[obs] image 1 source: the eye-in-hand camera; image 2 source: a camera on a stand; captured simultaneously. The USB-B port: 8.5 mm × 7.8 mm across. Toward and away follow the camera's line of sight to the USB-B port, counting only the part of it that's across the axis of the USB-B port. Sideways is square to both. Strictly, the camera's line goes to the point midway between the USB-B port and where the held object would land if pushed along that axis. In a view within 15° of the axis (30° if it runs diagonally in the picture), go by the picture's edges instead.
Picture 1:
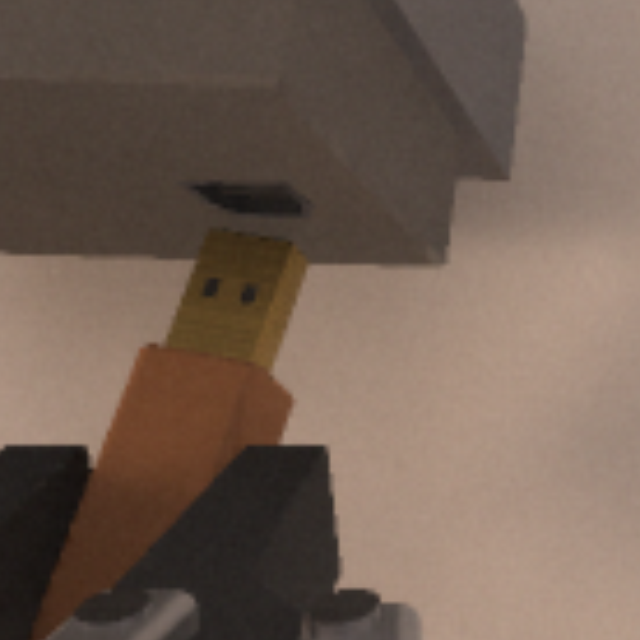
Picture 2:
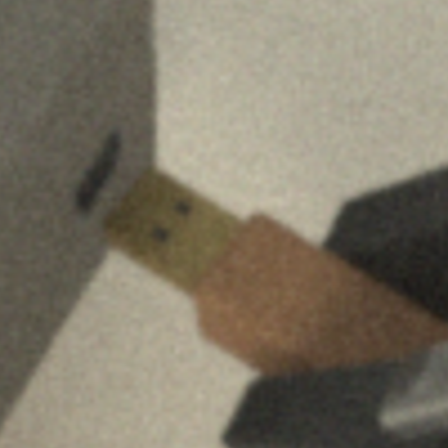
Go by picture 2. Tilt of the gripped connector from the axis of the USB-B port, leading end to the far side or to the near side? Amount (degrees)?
8° to the far side
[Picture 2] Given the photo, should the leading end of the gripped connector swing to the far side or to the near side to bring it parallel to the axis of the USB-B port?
Near side
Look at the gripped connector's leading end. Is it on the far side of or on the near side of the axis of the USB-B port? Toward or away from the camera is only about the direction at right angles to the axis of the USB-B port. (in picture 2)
Far side
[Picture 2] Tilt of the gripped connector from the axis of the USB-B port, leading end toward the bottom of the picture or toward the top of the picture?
Up
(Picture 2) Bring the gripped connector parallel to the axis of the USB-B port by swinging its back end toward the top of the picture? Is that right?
Yes
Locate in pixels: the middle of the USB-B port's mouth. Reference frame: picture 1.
(253, 200)
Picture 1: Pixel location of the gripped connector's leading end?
(265, 249)
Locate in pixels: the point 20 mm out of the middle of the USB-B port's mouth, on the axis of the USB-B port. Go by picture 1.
(217, 417)
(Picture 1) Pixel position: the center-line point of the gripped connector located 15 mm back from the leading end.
(210, 401)
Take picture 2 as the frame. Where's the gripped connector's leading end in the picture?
(128, 210)
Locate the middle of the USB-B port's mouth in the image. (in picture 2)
(98, 175)
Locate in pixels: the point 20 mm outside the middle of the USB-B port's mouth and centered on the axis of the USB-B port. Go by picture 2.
(281, 265)
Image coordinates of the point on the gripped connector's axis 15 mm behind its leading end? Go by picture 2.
(252, 287)
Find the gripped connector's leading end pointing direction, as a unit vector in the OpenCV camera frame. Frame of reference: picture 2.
[-0.80, -0.47, 0.38]
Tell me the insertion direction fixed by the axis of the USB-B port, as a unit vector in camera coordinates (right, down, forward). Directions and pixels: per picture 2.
[-0.88, -0.42, 0.23]
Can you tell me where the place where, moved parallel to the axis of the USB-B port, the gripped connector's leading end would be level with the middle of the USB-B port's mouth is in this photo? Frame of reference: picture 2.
(99, 196)
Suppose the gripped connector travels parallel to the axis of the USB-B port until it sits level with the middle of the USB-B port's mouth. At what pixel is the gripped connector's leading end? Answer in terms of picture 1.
(270, 216)
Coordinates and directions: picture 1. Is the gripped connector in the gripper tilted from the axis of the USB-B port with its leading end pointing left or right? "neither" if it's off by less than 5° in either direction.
Right
